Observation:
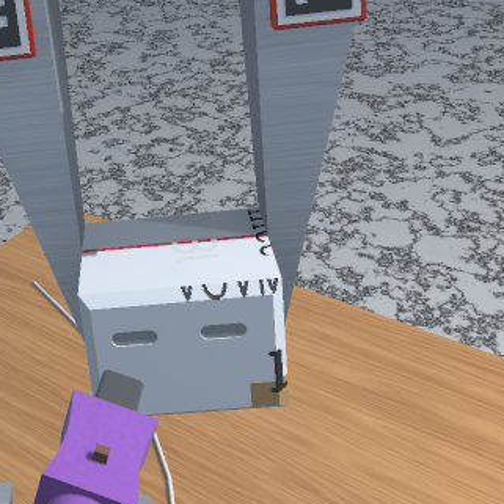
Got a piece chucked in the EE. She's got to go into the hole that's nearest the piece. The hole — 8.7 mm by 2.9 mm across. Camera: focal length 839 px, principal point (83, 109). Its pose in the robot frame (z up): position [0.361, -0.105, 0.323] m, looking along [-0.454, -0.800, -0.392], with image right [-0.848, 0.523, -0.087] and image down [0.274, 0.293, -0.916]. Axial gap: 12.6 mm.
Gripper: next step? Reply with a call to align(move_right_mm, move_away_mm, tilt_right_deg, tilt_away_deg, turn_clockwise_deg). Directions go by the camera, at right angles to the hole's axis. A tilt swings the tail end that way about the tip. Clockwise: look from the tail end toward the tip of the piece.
align(2.1, 0.3, 11, -1, -20)
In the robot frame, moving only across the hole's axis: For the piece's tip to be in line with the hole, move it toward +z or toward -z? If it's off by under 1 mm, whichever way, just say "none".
none
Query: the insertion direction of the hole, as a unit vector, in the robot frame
[-0.56, -0.83, -0.07]
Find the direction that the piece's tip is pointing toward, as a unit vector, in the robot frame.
[-0.70, -0.71, -0.07]
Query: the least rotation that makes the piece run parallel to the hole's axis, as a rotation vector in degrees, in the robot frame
[0, -1, 11]
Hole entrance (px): (134, 338)
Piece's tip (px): (123, 378)
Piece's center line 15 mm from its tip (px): (106, 437)
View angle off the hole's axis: 35 degrees
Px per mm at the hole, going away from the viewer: 4.4
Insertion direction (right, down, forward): [0.05, -0.33, 0.94]
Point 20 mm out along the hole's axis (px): (135, 408)
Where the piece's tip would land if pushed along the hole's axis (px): (123, 337)
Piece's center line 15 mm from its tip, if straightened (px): (122, 437)
